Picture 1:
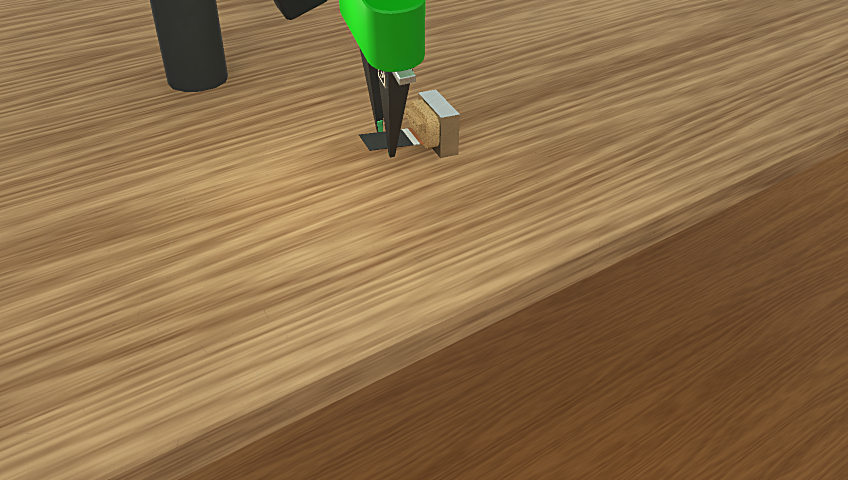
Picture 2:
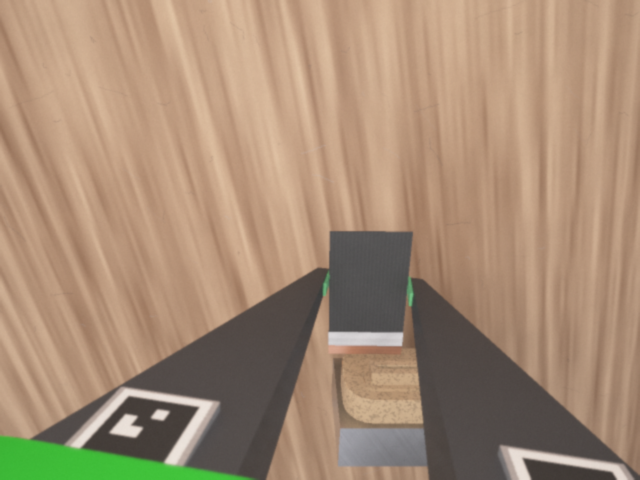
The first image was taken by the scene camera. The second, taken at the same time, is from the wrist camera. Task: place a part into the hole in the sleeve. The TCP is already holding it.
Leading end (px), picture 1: x=417, y=135
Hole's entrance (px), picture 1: x=411, y=119
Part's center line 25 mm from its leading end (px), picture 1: x=391, y=139
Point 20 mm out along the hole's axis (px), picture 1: x=390, y=123
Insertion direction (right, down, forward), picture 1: [0.93, -0.22, 0.30]
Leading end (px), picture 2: x=364, y=353
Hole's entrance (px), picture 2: x=416, y=367
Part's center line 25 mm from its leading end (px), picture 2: x=367, y=297
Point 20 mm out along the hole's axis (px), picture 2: x=422, y=319
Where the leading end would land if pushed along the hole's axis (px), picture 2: x=364, y=355
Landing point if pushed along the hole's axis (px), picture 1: x=419, y=135
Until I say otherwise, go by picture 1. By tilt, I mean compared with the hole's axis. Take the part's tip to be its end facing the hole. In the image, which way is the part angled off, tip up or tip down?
Tip down
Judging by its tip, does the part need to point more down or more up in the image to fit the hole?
up
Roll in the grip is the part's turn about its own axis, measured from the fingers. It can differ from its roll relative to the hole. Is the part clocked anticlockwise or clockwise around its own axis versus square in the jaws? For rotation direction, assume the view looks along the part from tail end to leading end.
Anticlockwise
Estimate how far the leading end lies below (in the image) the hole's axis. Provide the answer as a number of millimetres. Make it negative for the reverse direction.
+14.9
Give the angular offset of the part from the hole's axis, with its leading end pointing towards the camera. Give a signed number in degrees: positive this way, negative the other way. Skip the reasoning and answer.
-5
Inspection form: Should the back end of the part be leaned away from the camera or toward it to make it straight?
The back end should be leaned 5° away from the camera.
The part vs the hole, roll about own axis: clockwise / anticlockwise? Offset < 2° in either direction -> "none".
Clockwise
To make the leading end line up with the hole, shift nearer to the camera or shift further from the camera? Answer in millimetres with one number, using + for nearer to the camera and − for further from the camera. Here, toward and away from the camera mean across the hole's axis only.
-12.6
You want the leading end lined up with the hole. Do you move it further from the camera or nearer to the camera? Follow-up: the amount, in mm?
12.6 mm further
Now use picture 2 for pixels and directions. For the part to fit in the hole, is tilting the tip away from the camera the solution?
No
